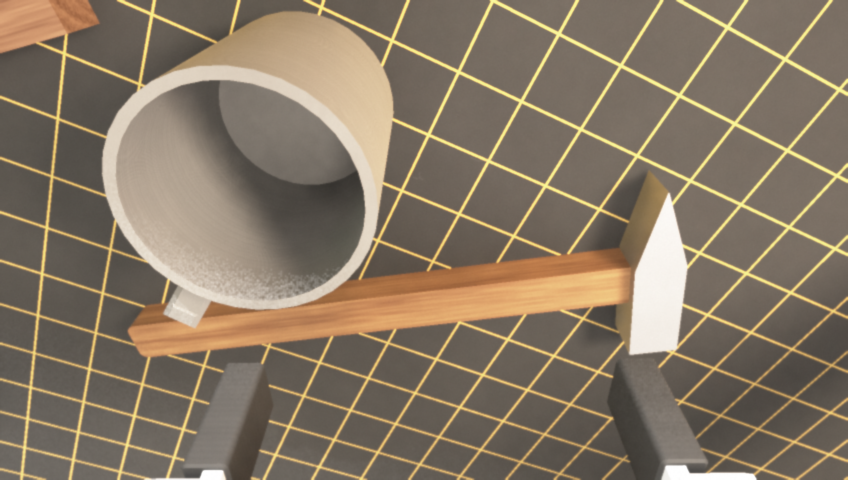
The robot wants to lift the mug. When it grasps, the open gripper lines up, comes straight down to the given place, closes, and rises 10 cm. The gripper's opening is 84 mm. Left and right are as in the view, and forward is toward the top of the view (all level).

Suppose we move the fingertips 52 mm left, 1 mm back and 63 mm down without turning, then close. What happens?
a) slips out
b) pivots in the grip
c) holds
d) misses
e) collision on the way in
c
